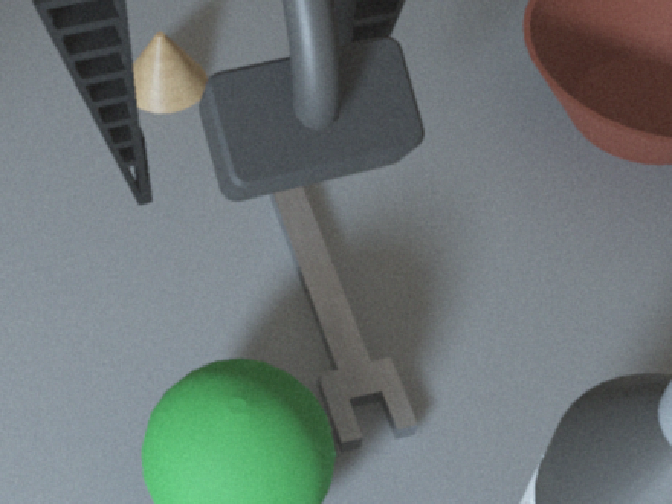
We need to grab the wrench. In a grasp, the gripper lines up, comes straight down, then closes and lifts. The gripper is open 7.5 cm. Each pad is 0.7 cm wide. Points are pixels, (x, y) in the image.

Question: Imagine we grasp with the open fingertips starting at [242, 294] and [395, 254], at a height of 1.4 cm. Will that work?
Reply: No.
